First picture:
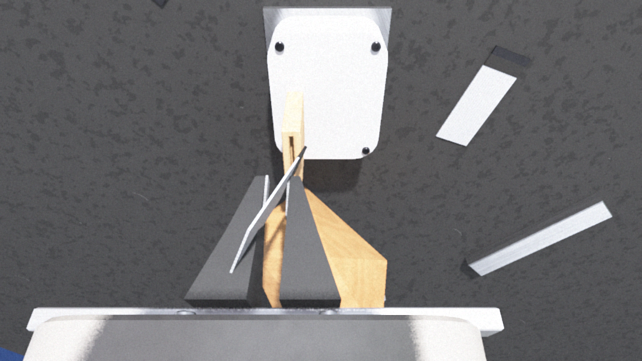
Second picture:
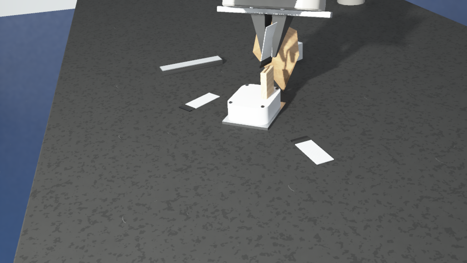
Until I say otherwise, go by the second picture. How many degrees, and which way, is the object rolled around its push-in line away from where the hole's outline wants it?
22° clockwise.

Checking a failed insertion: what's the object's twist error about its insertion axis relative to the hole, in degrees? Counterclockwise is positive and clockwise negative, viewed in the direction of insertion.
-22°

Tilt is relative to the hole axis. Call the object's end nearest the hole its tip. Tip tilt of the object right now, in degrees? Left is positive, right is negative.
+9°

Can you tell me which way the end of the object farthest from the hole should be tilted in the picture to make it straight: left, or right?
Left

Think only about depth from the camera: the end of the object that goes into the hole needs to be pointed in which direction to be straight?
Toward the camera

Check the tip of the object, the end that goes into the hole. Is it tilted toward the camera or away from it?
Away from it

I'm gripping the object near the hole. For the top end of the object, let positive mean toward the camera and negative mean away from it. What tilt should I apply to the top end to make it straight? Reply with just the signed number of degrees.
-15

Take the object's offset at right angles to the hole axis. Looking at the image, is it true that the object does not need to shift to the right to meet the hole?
No

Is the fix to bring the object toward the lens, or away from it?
Toward the lens, 1 mm.

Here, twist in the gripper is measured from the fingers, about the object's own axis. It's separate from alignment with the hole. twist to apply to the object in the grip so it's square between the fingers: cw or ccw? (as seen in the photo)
ccw

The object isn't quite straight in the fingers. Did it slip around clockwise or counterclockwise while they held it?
It slipped around clockwise, 24 degrees.

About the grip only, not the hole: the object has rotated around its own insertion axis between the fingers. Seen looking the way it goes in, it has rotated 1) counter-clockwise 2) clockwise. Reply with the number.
2
